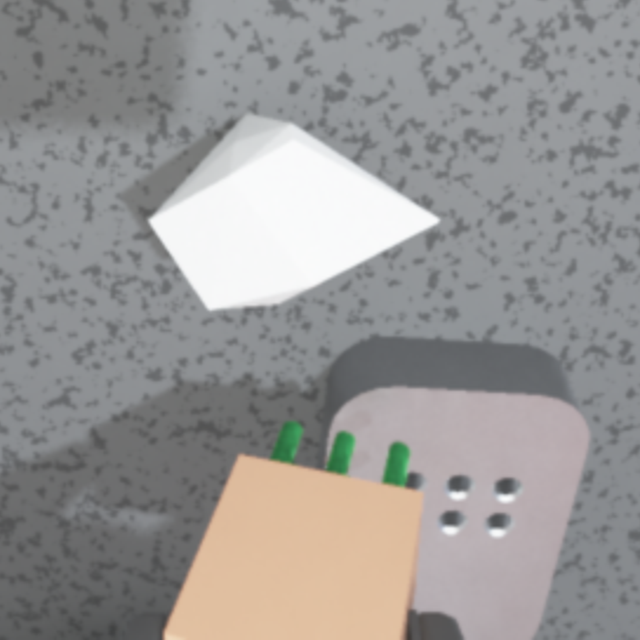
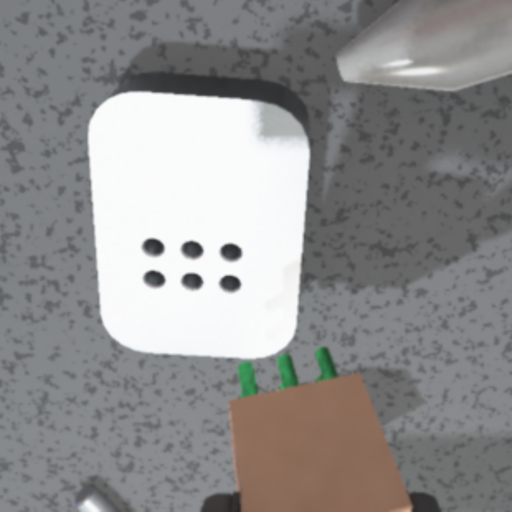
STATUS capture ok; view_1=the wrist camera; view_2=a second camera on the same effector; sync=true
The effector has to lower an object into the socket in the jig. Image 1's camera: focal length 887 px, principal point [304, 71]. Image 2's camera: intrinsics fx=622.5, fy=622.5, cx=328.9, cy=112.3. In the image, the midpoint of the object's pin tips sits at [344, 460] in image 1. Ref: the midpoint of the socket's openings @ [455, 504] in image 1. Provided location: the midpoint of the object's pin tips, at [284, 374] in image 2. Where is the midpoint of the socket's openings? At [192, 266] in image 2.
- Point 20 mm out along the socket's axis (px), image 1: [478, 619]
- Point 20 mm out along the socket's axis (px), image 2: [170, 334]
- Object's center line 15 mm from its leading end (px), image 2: [300, 436]
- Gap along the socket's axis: 9.7 mm
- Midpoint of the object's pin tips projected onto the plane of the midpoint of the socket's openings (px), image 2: [287, 340]
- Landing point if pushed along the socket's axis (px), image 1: [341, 412]
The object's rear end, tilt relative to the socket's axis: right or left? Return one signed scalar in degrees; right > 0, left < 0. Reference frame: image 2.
15
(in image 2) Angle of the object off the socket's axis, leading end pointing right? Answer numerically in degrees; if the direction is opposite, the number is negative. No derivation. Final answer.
-15
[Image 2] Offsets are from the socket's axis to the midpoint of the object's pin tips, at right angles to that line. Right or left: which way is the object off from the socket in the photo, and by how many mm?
Right, 22.9 mm
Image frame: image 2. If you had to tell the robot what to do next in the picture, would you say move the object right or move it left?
I'd say move it left.
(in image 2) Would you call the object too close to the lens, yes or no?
No
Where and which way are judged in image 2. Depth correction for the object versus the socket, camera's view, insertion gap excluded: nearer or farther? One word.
nearer
